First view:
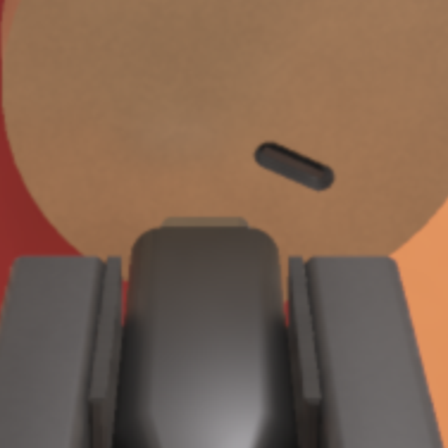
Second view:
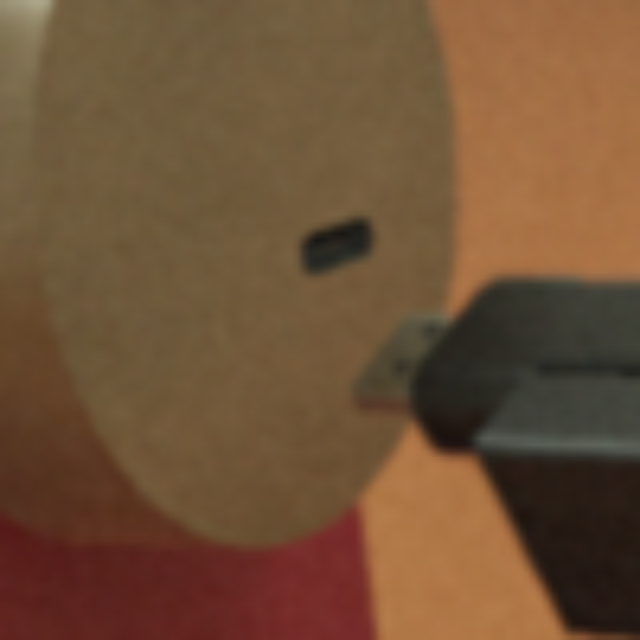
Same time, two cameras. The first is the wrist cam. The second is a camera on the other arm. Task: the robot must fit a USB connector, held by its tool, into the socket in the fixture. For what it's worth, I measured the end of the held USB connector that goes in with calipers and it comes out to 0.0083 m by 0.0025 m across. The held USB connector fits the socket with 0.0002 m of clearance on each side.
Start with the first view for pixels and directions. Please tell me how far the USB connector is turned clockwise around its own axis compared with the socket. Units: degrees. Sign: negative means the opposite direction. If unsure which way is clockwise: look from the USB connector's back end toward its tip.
-28

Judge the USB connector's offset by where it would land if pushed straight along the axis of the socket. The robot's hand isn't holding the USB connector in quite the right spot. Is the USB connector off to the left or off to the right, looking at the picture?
It's off to the left.

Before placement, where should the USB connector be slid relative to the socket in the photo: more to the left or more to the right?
It should be slid more to the right.

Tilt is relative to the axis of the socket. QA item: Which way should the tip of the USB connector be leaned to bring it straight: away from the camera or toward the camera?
The tip should be leaned 5° toward the camera.

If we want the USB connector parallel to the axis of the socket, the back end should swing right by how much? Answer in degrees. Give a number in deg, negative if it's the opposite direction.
6

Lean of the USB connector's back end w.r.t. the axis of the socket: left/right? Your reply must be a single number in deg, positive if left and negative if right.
6
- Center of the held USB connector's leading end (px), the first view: (204, 228)
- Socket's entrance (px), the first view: (294, 166)
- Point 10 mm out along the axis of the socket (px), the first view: (313, 212)
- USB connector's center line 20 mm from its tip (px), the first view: (204, 329)
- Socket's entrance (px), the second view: (337, 245)
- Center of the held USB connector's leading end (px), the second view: (385, 362)
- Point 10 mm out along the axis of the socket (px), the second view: (463, 242)
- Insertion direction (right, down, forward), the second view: [-0.82, -0.08, 0.57]
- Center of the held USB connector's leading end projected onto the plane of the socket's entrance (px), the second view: (284, 363)
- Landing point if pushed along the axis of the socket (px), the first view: (195, 190)
